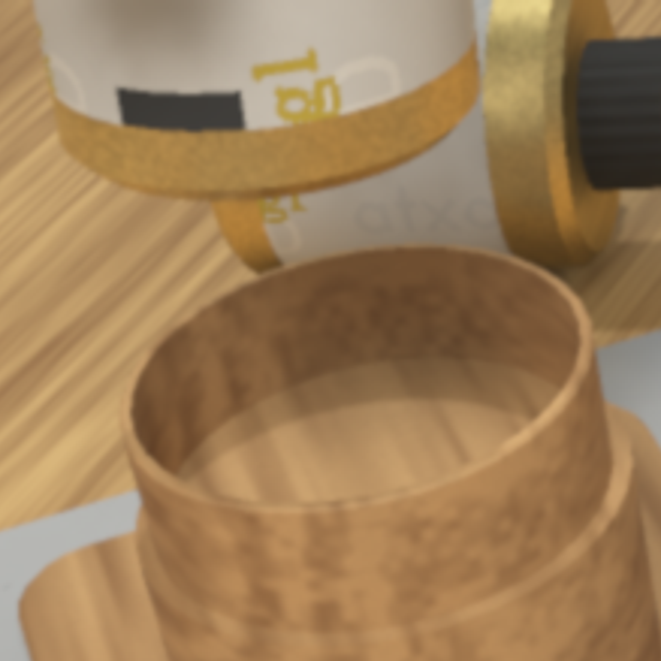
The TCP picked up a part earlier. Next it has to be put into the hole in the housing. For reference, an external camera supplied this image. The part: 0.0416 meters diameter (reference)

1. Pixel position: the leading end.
(272, 122)
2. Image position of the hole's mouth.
(354, 367)
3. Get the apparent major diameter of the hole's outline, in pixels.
457 px
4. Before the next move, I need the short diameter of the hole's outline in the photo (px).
240 px
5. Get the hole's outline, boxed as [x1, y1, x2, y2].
[130, 247, 579, 501]
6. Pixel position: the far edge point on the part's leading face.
(256, 55)
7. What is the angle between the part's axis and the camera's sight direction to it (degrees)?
68°
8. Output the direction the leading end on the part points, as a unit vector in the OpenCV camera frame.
[0.08, 0.83, 0.55]
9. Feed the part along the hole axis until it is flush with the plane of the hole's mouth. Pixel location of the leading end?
(330, 368)
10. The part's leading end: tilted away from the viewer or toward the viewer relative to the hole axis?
toward
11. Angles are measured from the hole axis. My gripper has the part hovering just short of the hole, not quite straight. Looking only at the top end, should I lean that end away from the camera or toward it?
Toward the camera.
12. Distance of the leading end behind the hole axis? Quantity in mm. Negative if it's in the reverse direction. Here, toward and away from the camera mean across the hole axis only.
0.9
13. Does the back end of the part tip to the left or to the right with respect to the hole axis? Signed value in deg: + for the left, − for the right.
-5
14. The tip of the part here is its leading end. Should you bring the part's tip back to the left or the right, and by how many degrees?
The right, 5°
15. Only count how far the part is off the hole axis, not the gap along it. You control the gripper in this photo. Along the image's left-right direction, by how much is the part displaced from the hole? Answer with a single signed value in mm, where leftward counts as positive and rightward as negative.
+2.5 mm
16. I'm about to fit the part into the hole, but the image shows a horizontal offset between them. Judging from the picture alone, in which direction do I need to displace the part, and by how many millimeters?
Right, 2.5 mm.
